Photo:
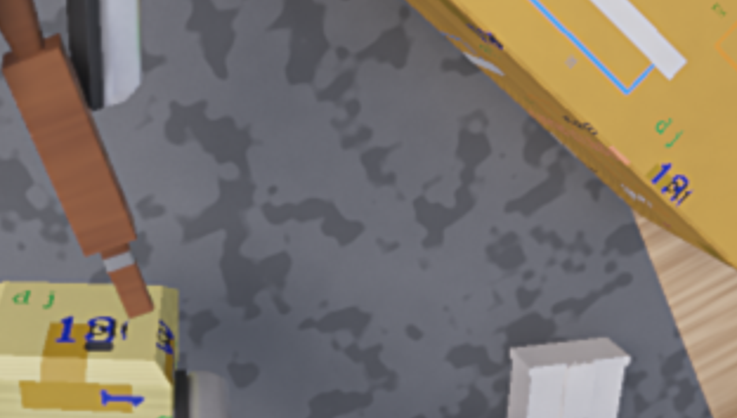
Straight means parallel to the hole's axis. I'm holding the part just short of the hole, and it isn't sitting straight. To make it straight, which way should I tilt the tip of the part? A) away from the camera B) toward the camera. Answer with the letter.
A
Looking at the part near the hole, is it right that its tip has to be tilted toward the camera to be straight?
No
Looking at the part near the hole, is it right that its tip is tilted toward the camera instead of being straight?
Yes
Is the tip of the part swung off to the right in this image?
Yes.
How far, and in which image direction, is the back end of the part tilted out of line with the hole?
18° to the left
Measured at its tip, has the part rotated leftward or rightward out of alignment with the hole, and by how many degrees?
Rightward, 18°
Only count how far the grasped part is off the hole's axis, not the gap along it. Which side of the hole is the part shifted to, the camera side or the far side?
The camera side, 3.0 mm.
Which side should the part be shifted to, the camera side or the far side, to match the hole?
The far side, 3.0 mm.
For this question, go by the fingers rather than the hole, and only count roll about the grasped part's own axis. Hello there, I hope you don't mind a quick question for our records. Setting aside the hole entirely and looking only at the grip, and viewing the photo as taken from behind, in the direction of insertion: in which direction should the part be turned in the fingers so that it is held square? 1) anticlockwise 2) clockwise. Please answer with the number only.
1
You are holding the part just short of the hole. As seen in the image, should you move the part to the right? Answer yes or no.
No
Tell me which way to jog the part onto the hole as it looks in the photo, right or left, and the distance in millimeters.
Left, 6.1 millimeters
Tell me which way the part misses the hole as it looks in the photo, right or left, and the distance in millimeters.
Right, 6.1 millimeters
